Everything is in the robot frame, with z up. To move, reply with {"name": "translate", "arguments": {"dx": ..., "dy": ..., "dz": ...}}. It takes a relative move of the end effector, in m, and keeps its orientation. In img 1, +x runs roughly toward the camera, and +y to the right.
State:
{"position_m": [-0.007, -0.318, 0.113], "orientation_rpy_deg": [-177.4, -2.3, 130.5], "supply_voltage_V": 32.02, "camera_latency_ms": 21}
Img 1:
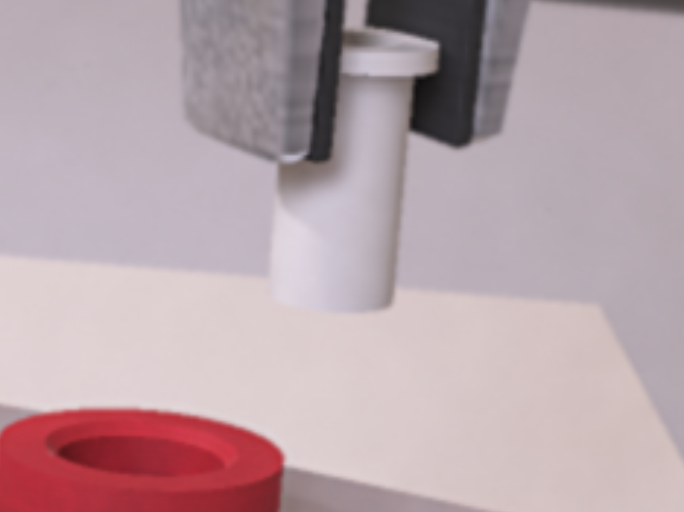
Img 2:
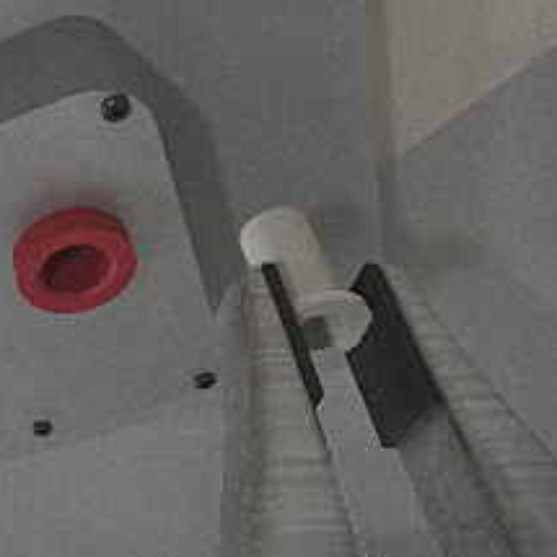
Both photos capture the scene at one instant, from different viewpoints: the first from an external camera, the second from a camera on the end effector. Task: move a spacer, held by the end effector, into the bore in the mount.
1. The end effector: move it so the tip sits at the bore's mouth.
{"name": "translate", "arguments": {"dx": 0.032, "dy": -0.014, "dz": -0.006}}

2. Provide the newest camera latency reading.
21 ms
